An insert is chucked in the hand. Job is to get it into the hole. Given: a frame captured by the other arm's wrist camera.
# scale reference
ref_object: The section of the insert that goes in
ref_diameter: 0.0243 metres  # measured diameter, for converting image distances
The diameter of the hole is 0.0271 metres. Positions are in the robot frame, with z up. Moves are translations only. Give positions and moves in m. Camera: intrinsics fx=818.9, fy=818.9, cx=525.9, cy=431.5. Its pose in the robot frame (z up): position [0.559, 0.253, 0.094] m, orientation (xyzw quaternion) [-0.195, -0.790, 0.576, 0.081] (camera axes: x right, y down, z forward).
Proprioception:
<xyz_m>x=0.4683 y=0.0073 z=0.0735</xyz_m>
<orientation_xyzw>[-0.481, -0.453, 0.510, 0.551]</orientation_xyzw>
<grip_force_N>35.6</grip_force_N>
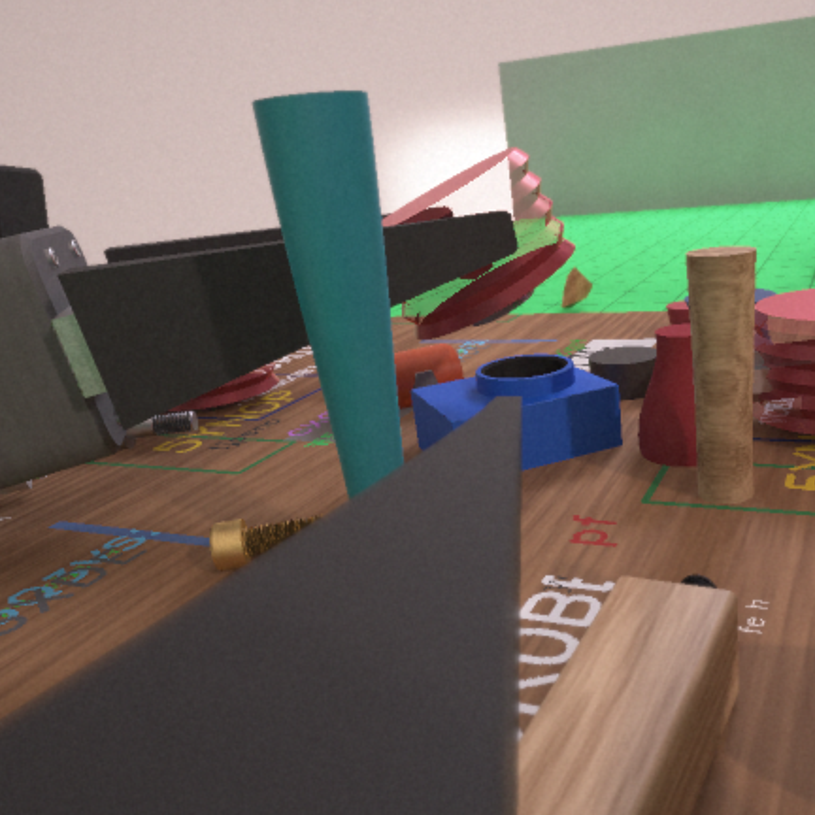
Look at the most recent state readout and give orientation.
[-0.481, -0.453, 0.510, 0.551]
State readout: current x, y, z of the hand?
x=0.4683 y=0.0073 z=0.0735
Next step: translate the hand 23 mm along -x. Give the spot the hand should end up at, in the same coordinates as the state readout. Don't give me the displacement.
x=0.4453 y=0.0073 z=0.0735
